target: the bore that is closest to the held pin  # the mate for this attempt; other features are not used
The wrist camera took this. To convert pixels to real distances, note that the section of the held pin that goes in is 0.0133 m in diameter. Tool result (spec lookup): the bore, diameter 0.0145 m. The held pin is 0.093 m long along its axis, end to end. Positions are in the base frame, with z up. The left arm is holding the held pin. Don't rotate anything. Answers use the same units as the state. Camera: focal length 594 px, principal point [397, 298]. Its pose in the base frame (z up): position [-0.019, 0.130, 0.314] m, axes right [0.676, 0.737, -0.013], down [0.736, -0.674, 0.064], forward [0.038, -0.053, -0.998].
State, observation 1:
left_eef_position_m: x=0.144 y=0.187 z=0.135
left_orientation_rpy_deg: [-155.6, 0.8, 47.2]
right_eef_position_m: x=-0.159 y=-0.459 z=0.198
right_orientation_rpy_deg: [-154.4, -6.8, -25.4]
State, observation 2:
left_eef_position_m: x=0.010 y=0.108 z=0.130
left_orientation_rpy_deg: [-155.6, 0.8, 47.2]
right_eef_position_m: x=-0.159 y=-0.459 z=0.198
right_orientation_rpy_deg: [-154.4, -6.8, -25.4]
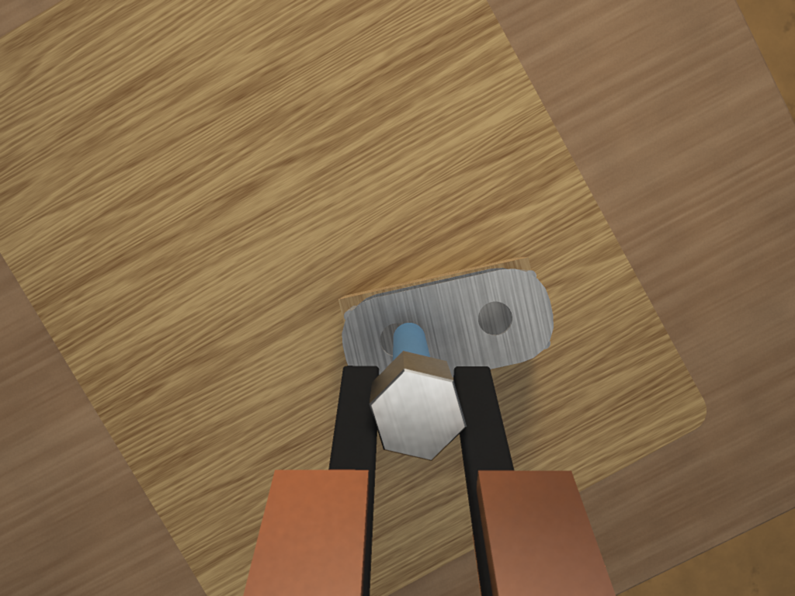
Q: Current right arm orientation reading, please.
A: [-154.4, -6.8, -25.4]
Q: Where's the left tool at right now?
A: x=0.010 y=0.108 z=0.130
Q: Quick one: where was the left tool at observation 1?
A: x=0.144 y=0.187 z=0.135
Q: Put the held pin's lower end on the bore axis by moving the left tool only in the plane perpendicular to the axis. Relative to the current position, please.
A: x=-0.002 y=-0.005 z=0.000
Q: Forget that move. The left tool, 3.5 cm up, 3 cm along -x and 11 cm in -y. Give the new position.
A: x=-0.020 y=-0.002 z=0.165
